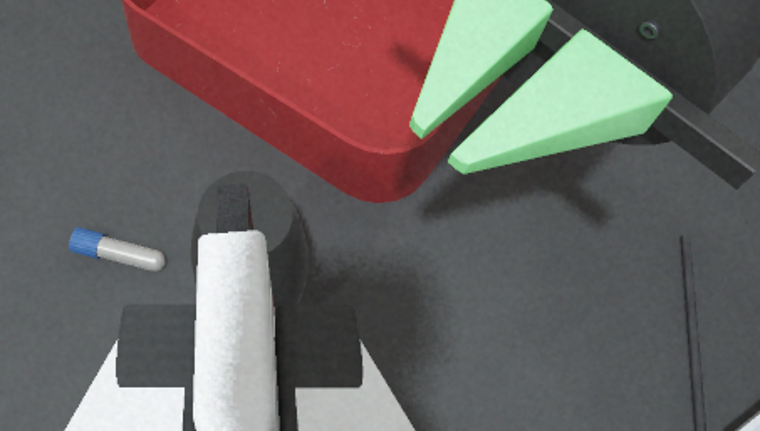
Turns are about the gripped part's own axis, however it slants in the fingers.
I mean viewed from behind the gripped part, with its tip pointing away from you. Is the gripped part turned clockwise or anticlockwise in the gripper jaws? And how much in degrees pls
7° anticlockwise
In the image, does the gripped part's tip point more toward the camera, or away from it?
Away
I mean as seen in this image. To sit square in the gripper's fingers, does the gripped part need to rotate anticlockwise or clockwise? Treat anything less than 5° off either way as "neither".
Clockwise
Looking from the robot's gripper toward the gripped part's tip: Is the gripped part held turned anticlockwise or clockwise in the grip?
Anticlockwise
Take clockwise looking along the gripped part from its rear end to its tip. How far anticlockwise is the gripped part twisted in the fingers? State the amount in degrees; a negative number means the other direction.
7
